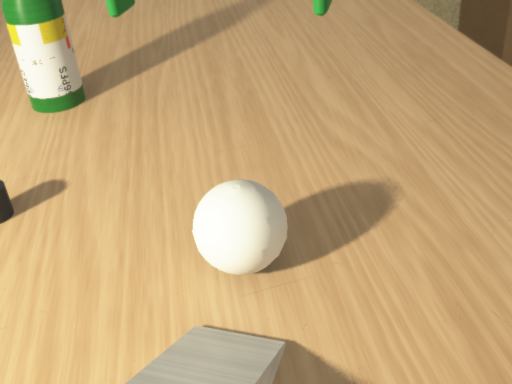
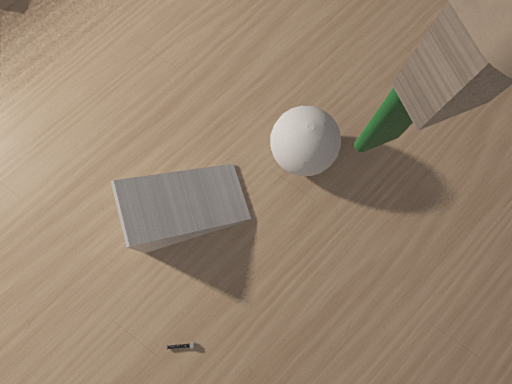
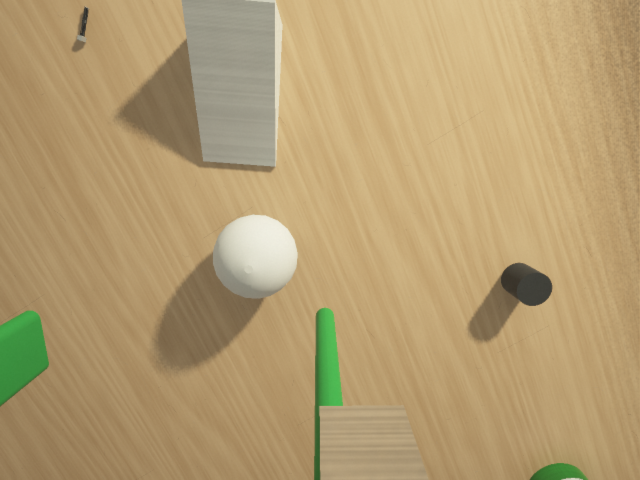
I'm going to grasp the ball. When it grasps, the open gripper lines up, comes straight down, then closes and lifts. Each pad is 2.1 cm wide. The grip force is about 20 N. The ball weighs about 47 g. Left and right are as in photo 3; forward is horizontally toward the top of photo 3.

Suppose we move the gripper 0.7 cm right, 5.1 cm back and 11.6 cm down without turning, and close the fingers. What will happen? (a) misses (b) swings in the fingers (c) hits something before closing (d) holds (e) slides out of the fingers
a

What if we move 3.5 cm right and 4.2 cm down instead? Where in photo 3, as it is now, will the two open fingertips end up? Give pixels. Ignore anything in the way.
(196, 291) and (397, 289)

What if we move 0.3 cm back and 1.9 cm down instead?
(84, 322) and (316, 320)

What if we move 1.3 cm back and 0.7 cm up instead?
(40, 387) and (315, 384)

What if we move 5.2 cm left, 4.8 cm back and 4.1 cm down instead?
(11, 393) and (201, 391)
